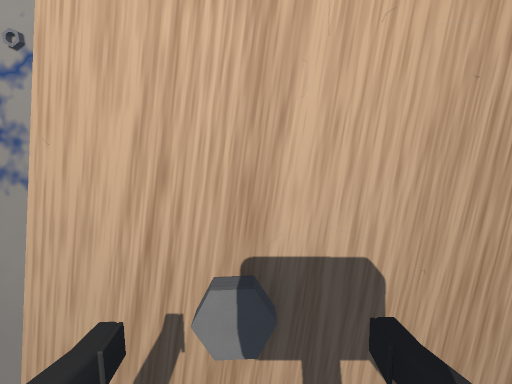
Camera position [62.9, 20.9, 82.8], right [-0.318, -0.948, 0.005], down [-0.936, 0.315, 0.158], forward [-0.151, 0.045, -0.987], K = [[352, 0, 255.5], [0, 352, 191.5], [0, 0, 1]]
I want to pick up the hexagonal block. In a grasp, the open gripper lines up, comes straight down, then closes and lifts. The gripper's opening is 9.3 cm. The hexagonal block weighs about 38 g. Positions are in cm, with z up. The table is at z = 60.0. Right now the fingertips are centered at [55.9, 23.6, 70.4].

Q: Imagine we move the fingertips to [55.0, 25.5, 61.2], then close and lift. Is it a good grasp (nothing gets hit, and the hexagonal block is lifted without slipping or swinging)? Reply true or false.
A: false

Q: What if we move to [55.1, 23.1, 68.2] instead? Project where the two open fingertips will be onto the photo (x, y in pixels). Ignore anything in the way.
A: [159, 322] and [367, 318]

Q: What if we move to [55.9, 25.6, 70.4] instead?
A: [76, 353] and [318, 349]

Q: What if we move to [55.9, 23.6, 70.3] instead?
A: [126, 336] and [367, 331]

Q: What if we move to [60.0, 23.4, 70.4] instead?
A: [86, 237] and [342, 232]

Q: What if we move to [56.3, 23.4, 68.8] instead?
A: [137, 307] and [356, 303]
